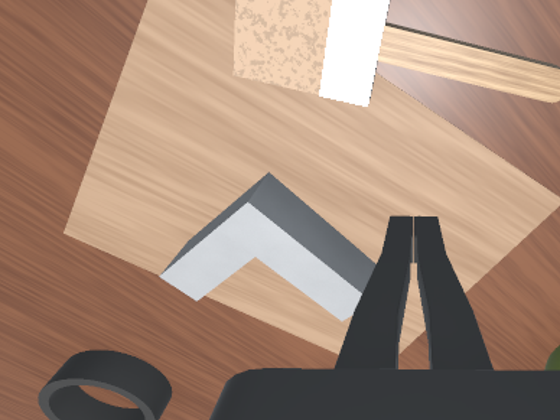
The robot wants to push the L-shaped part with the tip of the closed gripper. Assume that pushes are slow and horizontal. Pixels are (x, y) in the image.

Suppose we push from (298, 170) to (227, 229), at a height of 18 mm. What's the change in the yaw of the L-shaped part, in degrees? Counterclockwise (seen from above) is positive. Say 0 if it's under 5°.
39

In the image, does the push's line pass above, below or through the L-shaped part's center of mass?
Above it

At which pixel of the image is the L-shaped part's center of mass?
(274, 248)

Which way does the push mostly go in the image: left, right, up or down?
left
